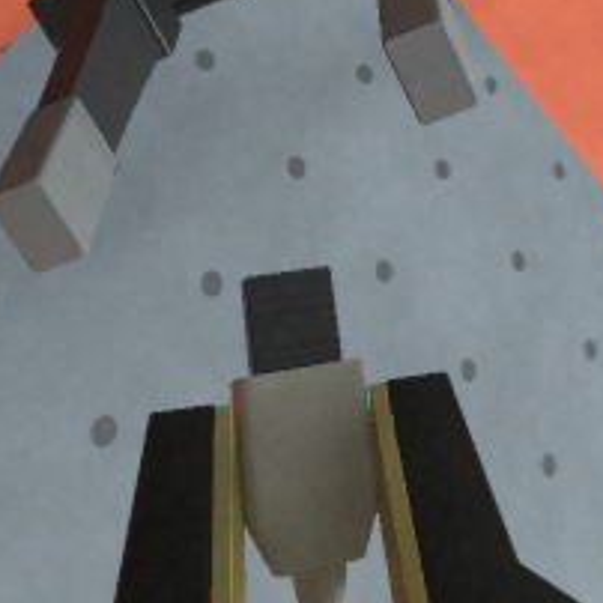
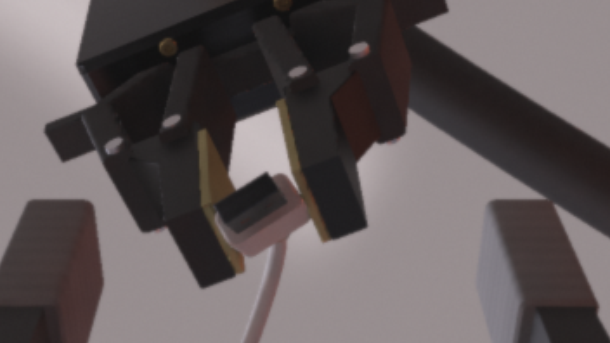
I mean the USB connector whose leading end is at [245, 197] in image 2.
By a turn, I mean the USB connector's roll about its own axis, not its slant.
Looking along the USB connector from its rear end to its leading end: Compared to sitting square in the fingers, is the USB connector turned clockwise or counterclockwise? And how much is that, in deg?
Clockwise, 12°
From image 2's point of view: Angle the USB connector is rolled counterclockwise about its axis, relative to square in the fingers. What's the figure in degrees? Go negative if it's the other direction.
+12
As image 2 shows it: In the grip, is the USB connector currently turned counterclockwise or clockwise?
Counterclockwise
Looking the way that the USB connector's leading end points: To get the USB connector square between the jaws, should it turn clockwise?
No
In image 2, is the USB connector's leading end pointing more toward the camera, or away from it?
Toward
